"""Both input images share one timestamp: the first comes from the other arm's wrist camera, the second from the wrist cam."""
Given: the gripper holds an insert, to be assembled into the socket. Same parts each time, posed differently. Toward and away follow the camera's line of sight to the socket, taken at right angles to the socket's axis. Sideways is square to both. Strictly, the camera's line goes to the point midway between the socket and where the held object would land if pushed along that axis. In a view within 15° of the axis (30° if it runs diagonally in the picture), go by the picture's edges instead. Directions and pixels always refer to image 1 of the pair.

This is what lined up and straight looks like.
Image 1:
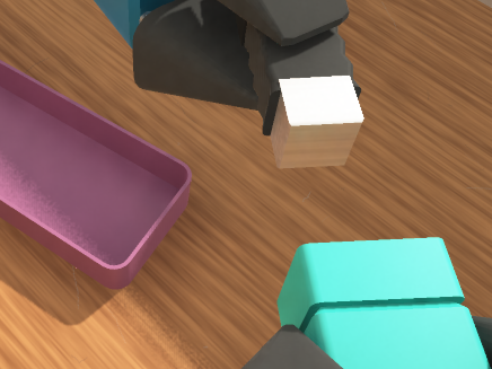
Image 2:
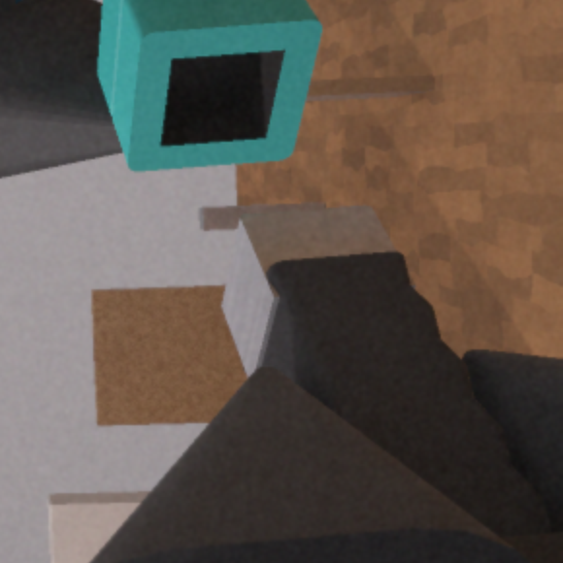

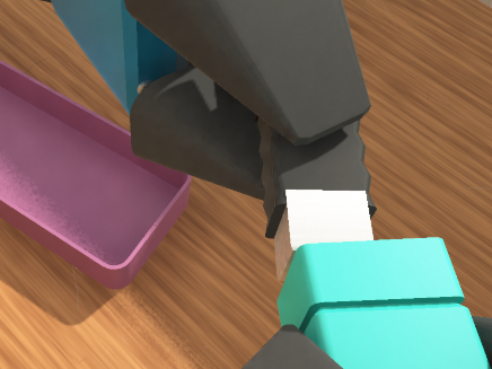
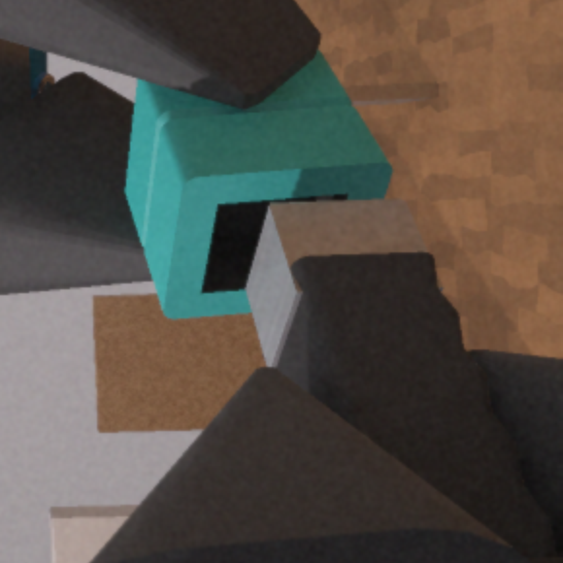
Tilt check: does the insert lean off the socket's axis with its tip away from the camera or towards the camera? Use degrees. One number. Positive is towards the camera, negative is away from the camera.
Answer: -1.8
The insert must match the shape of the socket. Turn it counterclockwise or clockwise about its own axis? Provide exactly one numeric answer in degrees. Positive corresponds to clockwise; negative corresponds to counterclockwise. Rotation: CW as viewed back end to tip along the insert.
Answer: 0.0
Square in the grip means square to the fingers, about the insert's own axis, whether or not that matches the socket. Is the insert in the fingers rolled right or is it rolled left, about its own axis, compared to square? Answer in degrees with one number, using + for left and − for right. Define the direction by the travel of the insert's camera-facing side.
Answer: -0.2
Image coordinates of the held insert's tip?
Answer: (323, 267)
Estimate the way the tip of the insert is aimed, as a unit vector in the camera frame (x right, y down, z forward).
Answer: [-0.06, 0.86, -0.50]

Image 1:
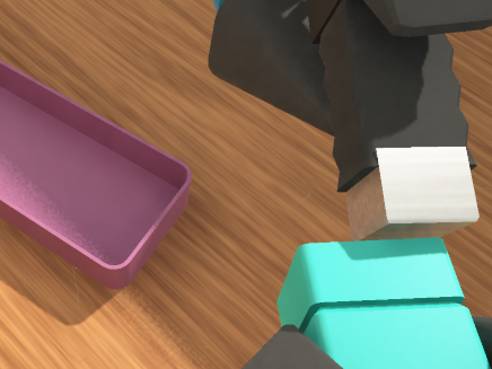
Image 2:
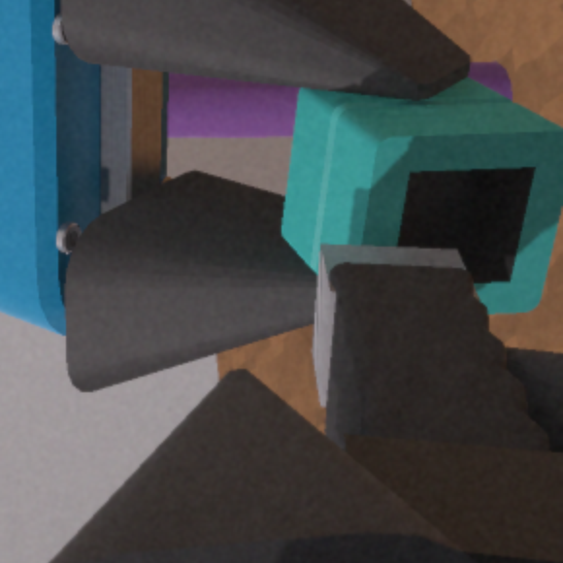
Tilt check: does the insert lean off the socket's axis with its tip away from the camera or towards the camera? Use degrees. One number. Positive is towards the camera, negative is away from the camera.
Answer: -16.2
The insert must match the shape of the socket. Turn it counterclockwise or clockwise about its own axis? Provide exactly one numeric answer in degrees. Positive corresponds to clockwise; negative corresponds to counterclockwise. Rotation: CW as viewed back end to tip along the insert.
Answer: 3.2
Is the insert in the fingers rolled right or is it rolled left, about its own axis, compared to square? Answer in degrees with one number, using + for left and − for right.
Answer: -0.1
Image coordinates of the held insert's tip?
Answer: (411, 232)
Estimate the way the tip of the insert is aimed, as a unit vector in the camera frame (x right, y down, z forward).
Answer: [0.03, 0.96, -0.28]
